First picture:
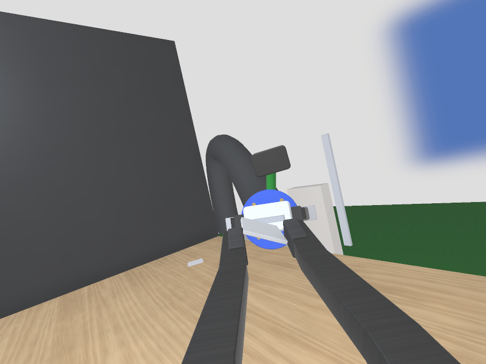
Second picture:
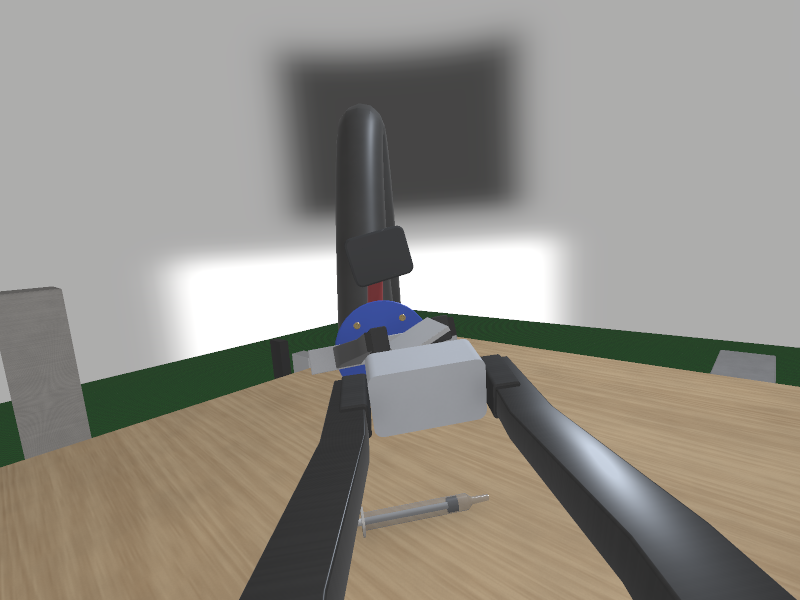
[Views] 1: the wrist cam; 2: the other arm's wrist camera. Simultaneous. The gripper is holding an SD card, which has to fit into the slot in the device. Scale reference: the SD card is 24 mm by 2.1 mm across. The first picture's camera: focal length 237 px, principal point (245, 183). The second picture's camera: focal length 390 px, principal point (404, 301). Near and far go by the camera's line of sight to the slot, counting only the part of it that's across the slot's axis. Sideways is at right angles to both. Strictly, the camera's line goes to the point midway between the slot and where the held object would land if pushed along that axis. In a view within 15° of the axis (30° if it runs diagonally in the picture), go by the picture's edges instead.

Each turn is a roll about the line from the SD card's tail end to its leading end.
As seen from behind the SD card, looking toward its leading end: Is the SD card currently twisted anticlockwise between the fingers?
No
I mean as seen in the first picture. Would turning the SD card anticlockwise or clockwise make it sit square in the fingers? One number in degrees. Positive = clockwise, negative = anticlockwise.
-23
